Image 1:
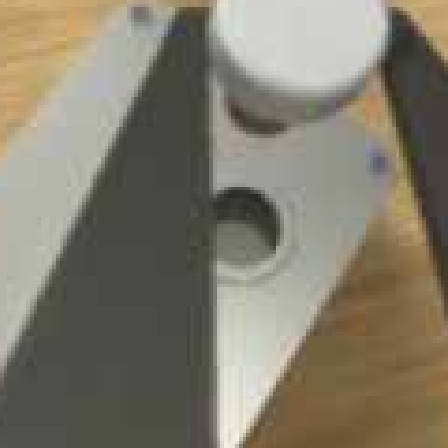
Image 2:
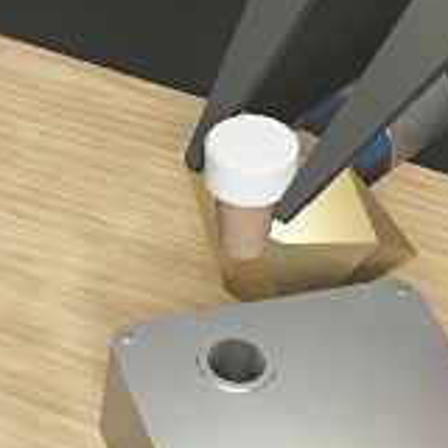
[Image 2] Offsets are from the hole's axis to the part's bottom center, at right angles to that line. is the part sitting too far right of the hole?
no

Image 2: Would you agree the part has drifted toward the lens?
Yes

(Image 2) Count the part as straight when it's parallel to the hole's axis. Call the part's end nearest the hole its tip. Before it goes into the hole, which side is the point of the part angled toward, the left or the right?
It's angled toward the right.

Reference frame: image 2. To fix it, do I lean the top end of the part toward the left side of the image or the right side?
Right side

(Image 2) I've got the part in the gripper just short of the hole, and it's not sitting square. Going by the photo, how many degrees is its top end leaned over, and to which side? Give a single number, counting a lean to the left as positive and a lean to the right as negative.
6°

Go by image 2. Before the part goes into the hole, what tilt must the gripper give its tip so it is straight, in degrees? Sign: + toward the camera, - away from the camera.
-2°

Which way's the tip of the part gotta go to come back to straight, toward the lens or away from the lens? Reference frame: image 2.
Away
